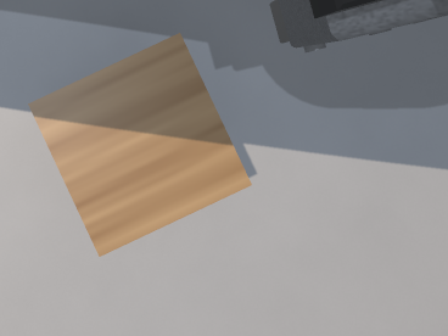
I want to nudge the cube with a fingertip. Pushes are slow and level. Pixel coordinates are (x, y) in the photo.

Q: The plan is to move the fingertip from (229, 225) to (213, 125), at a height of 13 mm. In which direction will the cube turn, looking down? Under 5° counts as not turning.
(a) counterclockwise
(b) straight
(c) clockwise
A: a
